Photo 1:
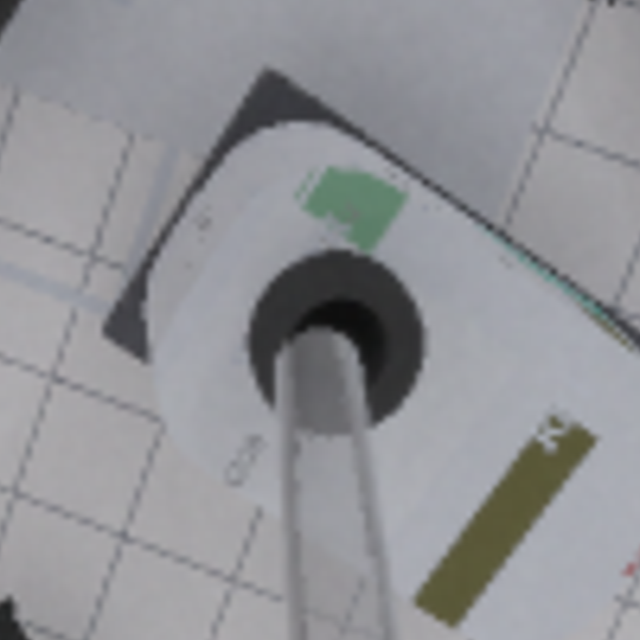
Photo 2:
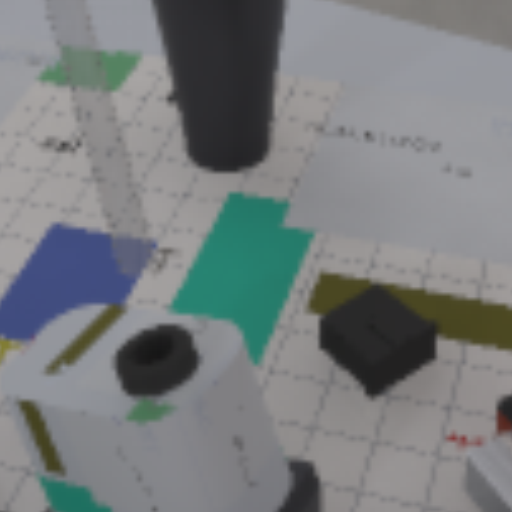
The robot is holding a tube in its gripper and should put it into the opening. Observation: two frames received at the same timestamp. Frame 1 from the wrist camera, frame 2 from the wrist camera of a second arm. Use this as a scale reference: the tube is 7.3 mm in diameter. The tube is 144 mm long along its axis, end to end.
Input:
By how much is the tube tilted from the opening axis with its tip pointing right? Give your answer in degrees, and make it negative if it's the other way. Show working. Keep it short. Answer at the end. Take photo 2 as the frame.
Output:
Tip at (138, 266)
50 mm back along its center line: (71, 22)
If it were straight, that would be at (51, 35)
The difference has a component of 23.3 px right
At about 5.53 px/mm, that's 23.3 / 5.53 = 4.2 mm
Its rear end leans asin(4.2 / 50) = 5° that way, so its tip points left
=> -5
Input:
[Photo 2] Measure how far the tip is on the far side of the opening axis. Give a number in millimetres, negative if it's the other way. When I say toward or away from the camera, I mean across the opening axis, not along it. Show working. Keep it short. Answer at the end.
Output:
Photo 2: tip at (138, 266), opening at (152, 350)
Photo 1: tip at (317, 371), opening at (338, 350)
Let g be the gap along the axis, d the offset away from photo 2's camera, and s the offset to the right in photo 2
s ≈ 3.2 mm
In photo 2 it looks 15.5 mm out along the axis: 0.85 g + 0.52 d = 15.5
In photo 1 it looks 0.7 mm out along the axis: 0.24 g + 0.95 d - 0.2 s = 0.7
Solving: g = 20.5 mm, d = -3.8 mm
=> -3.8
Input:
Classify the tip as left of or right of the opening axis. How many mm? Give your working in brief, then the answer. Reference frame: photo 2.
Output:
Tip at (138, 266), opening at (152, 350)
Gap along the axis ≈ 20.4 mm
Pushed straight in, it lands at (171, 353)
Its miss has a component of 16.3 px right
Scale that way ≈ 5.12 px/mm
Offset = 16.3 / 5.12 = 3.2 mm
=> Right, 3.2 mm
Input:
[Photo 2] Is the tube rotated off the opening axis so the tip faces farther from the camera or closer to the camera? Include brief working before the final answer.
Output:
If it were straight, the tube would be seen about 62° from end-on
It's seen about 67° from end-on
Its rear end leans 67 - 62 = 5° farther from the camera, so its tip points closer to the camera
=> Closer
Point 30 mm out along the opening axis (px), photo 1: (376, 429)
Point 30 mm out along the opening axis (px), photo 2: (103, 222)
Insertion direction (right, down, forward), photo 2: [0.29, 0.91, 0.31]
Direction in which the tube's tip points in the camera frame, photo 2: [0.23, 0.95, 0.21]
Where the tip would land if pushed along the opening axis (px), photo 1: (296, 322)
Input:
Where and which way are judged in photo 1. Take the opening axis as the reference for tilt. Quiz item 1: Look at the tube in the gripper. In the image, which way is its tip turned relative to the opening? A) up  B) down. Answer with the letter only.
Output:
A
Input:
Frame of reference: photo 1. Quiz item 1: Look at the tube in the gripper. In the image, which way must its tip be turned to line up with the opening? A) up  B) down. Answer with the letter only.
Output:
B
